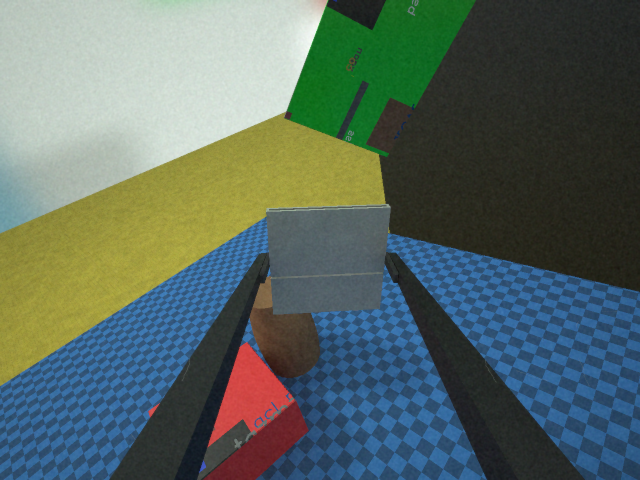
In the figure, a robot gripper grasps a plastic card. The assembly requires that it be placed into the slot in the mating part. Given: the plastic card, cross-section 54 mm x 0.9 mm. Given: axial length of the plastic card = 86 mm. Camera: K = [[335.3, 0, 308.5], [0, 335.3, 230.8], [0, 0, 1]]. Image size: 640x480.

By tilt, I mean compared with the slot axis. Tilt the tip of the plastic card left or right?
Right
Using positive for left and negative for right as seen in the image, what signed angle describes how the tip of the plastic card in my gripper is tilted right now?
24°
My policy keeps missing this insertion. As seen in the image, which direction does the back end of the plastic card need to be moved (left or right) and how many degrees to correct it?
Left, 24 degrees
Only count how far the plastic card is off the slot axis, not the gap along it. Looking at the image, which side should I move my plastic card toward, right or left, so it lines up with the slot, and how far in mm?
Left, 4 mm
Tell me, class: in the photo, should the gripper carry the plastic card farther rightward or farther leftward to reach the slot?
It should carry it farther leftward.
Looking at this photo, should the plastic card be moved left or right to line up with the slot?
It should be moved left.
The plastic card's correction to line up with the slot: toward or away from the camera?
Toward
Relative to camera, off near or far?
Far
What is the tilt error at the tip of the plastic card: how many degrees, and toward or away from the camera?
4° away from the camera
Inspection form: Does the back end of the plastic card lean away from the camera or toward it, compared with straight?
The back end leans 4° toward the camera.
